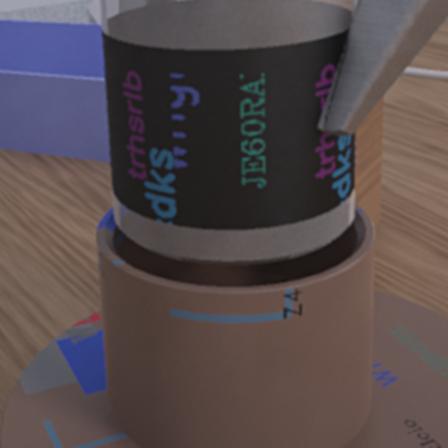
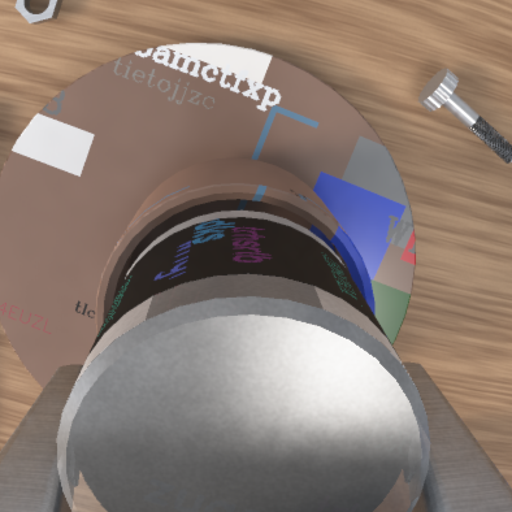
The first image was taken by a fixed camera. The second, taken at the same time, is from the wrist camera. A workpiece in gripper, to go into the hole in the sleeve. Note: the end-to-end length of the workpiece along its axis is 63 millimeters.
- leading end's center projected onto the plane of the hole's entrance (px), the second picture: (237, 326)
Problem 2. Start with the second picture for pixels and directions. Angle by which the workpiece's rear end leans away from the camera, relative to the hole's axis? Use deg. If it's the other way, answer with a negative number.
0
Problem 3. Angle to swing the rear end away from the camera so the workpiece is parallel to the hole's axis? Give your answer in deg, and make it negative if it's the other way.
0
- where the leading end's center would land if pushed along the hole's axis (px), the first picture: (232, 223)
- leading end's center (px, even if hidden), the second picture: (237, 330)
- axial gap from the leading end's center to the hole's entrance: 3 mm
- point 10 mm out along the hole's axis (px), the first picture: (232, 188)
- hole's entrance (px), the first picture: (233, 224)
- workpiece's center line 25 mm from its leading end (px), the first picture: (230, 120)
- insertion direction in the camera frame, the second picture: [0.00, -0.23, 0.97]
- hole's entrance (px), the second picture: (235, 324)
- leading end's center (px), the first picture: (232, 214)
